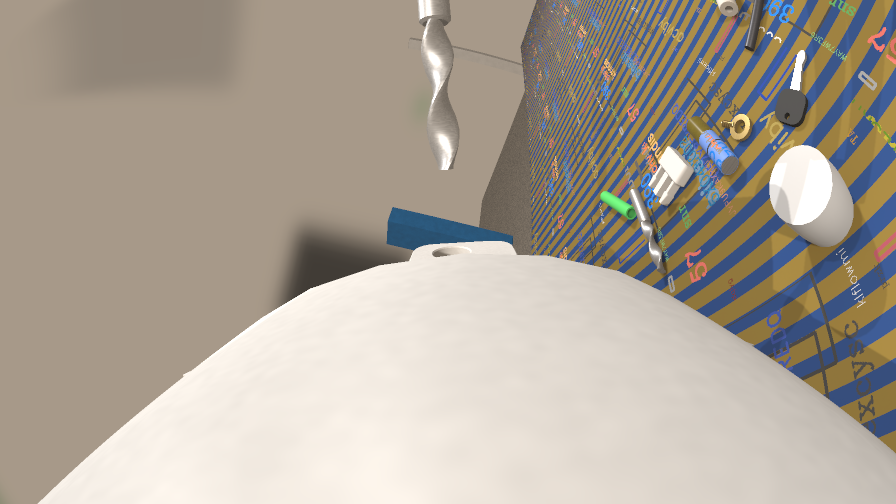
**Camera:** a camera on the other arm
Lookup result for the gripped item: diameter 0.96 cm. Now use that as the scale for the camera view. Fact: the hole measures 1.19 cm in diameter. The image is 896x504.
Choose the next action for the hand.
It's lined up and straight, so push it straight in.

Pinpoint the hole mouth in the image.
(451,252)

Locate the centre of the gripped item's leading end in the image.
(445,168)

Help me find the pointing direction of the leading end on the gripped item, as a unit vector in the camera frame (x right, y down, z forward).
[0.07, 0.95, 0.31]

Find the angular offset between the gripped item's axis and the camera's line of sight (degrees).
86.6 degrees

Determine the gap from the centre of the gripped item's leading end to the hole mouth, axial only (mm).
26 mm

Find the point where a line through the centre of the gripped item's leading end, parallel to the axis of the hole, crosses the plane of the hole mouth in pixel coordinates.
(451,252)
